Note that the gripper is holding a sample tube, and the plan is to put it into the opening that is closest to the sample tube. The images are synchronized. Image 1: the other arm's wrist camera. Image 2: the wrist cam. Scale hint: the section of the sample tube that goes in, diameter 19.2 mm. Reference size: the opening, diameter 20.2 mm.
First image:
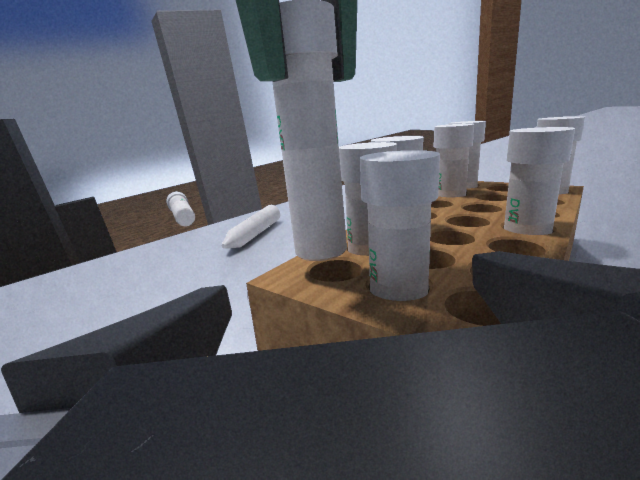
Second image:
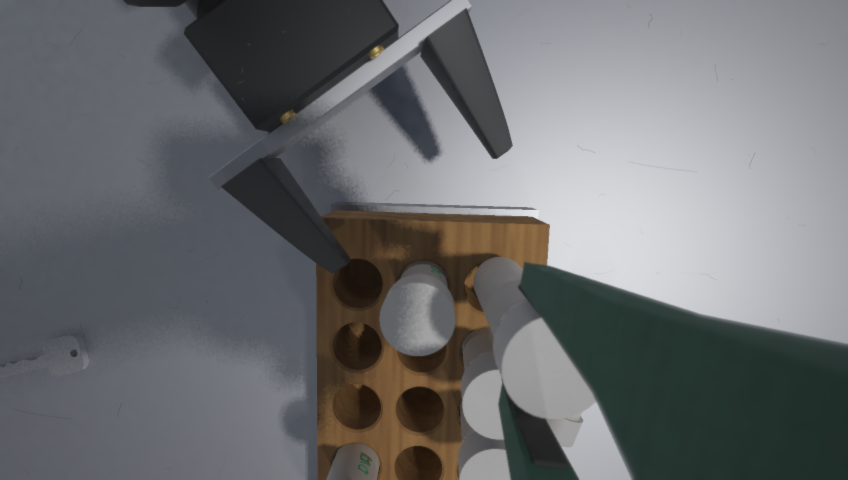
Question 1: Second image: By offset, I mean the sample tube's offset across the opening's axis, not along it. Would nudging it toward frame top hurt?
Yes

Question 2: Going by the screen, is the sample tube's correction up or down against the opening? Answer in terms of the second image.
The correction is down on the screen.

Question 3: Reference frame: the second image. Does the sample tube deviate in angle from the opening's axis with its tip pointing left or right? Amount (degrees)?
left, 2°

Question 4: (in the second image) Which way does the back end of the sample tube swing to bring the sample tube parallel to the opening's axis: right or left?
left

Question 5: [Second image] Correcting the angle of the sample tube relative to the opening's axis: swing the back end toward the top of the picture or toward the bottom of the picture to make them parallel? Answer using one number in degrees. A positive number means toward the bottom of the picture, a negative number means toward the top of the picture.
0

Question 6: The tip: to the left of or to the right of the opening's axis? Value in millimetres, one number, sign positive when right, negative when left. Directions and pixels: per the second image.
2.4
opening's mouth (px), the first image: (335, 268)
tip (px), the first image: (321, 252)
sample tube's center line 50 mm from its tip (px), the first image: (305, 107)
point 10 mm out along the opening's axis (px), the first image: (333, 243)
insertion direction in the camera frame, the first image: [0.08, 0.94, 0.34]
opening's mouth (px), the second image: (489, 288)
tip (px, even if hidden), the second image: (498, 281)
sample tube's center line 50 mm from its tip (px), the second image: (528, 326)
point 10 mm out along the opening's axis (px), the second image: (492, 295)
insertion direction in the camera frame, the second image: [0.04, -0.14, 0.99]
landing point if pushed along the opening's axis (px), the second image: (496, 276)
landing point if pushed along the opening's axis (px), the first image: (322, 271)

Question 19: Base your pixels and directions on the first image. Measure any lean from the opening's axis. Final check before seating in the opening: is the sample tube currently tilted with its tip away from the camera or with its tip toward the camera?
It is tilted with its tip 2° toward the camera.
